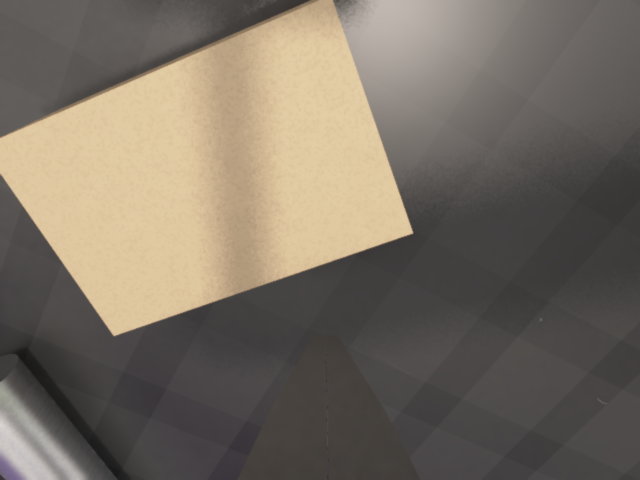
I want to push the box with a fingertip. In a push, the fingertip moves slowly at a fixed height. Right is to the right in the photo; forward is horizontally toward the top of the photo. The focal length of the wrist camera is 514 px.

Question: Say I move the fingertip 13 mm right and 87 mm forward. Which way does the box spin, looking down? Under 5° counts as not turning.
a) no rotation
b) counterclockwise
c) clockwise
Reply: b

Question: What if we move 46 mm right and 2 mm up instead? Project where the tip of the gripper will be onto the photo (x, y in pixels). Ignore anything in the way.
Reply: [468, 354]
